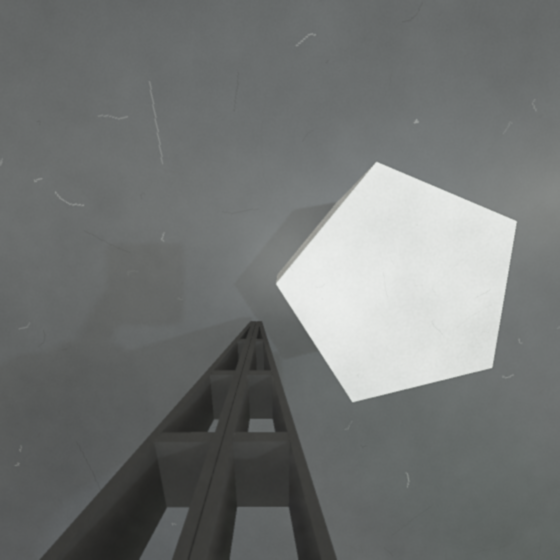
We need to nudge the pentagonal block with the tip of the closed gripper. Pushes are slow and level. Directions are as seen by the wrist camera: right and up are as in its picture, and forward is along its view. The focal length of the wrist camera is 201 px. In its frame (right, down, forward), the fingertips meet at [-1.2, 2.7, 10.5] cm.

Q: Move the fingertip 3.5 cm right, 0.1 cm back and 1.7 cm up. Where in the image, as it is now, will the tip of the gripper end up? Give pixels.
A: [325, 300]

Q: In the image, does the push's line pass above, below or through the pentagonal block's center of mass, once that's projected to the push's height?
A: Through it

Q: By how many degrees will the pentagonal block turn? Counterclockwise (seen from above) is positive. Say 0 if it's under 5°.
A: 0
